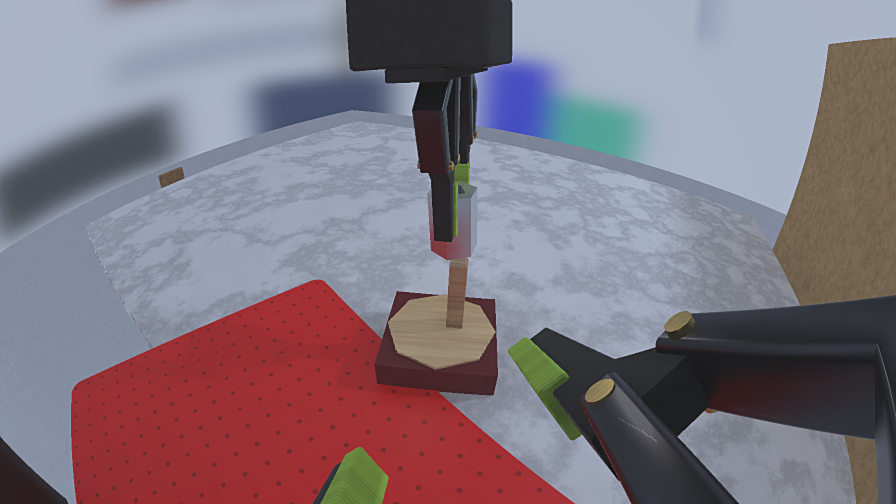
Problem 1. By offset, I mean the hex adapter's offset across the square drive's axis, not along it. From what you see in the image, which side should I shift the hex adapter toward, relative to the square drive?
The right
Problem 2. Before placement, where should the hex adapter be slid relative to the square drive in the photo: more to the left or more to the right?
It should be slid more to the right.
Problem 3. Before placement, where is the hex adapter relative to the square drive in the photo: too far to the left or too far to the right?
It's too far to the left.
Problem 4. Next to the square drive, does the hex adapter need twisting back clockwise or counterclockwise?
clockwise
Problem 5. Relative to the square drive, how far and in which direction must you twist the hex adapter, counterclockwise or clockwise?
Twist it 17° clockwise.
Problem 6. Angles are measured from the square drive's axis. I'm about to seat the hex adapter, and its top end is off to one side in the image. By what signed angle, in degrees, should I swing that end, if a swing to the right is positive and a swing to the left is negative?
4°
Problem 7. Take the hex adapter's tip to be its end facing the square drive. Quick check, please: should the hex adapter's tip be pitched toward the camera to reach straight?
Yes
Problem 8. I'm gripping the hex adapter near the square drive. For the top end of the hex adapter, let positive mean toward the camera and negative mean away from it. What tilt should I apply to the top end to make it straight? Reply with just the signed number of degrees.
-3
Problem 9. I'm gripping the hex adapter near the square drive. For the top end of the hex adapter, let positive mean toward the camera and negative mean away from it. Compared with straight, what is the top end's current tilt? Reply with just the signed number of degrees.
3
